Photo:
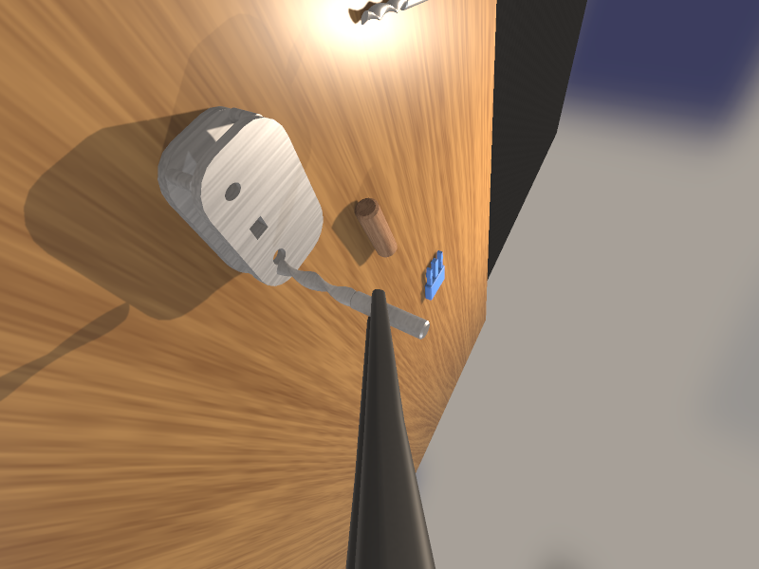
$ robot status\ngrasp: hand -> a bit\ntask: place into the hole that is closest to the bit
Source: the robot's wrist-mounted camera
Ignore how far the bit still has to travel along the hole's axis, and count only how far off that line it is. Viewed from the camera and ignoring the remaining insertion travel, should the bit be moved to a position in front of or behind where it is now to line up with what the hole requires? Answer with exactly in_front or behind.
behind
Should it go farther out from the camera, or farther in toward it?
Farther out from the camera, 5.0 mm.
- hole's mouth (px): (279, 256)
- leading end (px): (280, 266)
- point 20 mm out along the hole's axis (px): (319, 274)
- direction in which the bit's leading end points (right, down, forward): [-0.86, -0.35, 0.37]
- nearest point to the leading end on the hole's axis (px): (291, 261)
